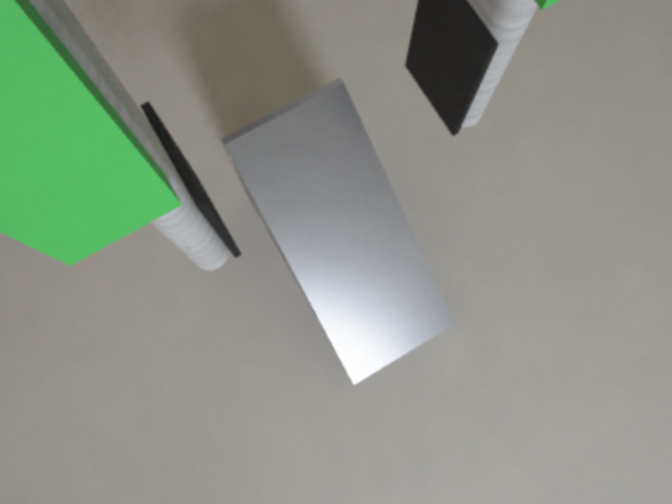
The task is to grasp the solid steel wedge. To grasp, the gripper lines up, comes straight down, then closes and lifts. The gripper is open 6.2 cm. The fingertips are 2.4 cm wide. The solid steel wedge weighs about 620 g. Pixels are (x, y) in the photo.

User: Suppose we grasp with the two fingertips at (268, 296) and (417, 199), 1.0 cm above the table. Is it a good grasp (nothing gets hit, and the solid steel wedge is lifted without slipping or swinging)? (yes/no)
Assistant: yes
